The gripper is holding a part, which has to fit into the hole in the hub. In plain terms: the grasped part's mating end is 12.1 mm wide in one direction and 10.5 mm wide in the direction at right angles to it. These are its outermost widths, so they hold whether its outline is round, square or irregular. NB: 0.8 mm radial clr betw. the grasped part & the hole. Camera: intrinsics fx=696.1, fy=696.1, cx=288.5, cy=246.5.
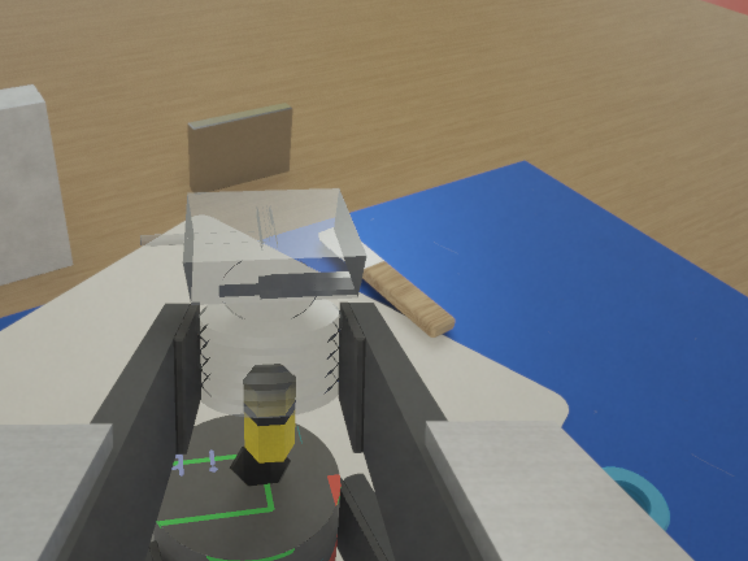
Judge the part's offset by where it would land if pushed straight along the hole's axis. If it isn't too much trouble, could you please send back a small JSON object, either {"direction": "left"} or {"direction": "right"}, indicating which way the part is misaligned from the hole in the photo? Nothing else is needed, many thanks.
{"direction": "right"}
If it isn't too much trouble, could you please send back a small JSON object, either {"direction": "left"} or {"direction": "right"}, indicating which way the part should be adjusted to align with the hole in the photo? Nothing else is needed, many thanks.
{"direction": "left"}
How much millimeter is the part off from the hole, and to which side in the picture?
2.3 mm to the right
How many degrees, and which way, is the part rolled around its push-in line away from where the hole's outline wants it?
4° clockwise.
